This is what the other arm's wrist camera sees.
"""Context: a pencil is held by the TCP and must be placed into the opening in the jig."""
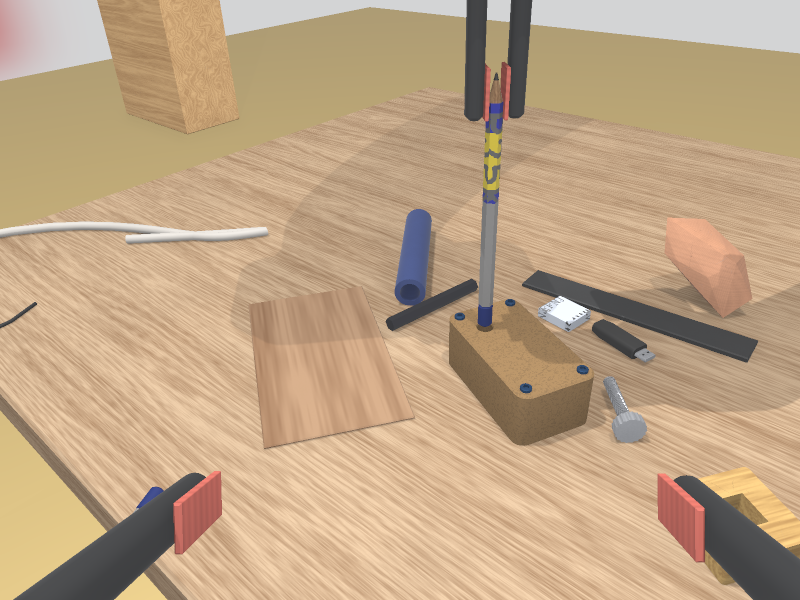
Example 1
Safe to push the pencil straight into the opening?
Yes. It's lined up and straight, so slide it straight in.
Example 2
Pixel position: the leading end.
[484, 323]
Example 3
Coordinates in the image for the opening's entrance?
[484, 326]
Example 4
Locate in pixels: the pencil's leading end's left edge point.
[479, 323]
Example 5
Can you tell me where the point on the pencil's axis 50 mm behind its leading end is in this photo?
[488, 234]
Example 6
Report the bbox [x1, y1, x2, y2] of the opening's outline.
[477, 322, 492, 331]
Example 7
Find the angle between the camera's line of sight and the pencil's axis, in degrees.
55 deg
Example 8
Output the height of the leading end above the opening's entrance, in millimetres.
1.6 mm
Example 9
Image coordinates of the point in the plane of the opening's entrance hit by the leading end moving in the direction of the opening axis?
[484, 326]
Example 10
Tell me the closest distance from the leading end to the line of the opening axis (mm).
0.3 mm
